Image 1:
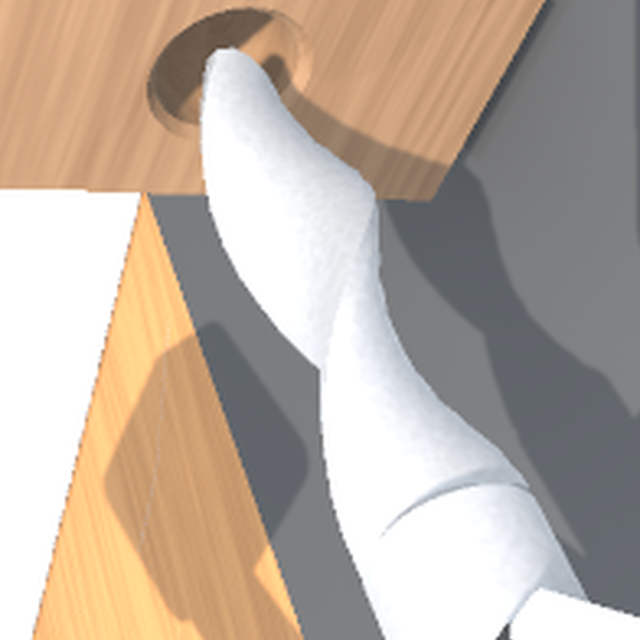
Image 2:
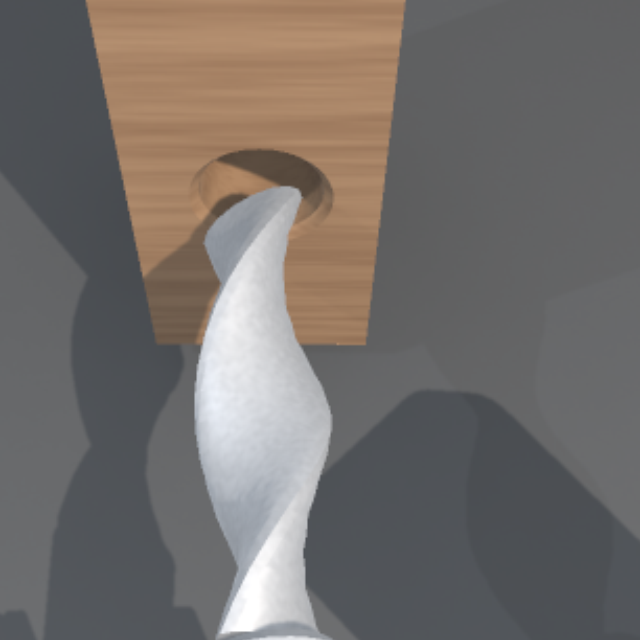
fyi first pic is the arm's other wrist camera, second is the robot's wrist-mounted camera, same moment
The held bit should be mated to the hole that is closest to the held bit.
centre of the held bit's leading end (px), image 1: (245, 102)
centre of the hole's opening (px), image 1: (232, 77)
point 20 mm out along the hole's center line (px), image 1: (322, 237)
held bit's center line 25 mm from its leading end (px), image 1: (336, 296)
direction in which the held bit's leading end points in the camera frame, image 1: [-0.42, -0.69, 0.59]
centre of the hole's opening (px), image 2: (261, 198)
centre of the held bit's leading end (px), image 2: (252, 220)
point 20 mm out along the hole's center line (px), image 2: (259, 366)
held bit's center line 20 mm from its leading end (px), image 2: (260, 376)
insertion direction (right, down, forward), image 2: [-0.01, -0.92, 0.38]
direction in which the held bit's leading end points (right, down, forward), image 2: [-0.07, -0.87, 0.48]
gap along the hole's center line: 2.2 mm
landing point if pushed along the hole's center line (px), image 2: (252, 203)
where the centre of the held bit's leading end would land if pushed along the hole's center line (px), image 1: (236, 86)

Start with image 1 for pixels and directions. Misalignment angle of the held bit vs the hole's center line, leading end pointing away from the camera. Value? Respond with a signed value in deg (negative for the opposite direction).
+7

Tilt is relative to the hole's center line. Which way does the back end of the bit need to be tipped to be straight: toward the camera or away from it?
The back end needs to be tipped away from the camera.

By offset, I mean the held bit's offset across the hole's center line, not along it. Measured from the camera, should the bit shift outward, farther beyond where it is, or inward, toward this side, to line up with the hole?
Inward

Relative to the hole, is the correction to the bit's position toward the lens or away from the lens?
Toward the lens

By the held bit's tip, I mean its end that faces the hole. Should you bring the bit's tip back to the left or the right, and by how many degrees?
The left, 3°

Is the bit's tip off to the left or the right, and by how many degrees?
The right, 3°

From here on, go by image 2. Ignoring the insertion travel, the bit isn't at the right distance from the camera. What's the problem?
It's too far from the camera.

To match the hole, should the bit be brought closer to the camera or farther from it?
Closer
